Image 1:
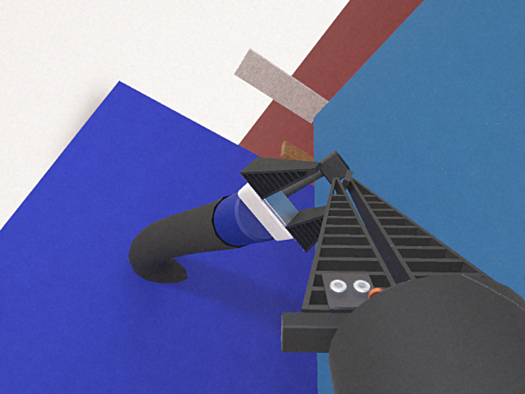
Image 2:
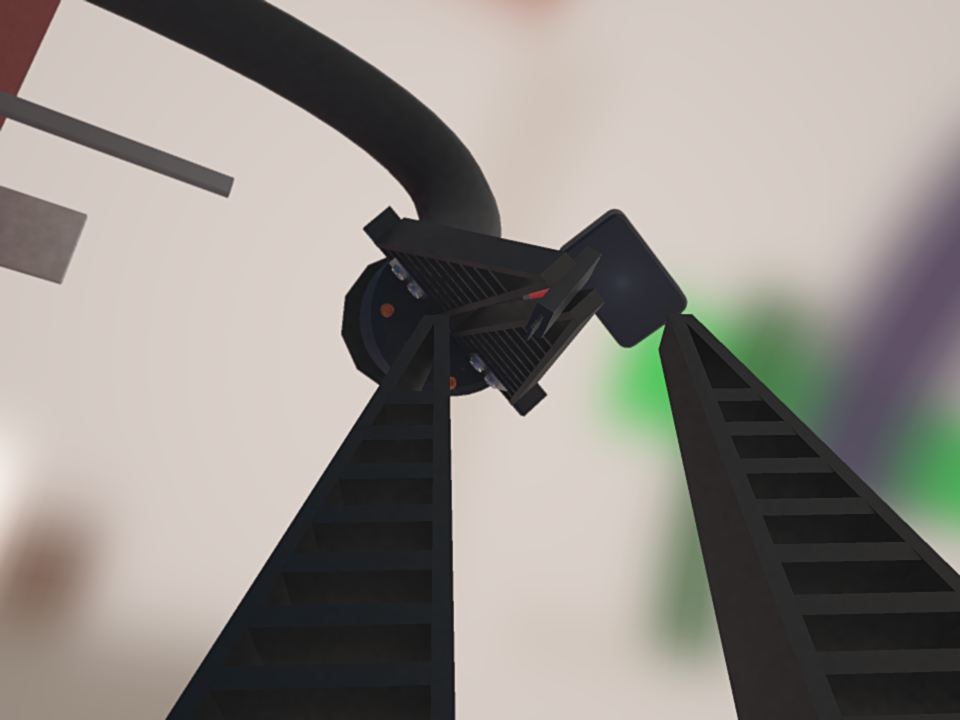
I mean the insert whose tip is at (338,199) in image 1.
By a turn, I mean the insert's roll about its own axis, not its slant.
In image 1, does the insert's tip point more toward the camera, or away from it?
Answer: Away
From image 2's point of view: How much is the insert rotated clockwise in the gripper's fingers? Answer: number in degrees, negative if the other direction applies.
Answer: -25
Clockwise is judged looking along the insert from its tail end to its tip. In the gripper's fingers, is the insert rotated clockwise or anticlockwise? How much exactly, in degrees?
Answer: Clockwise, 25 degrees
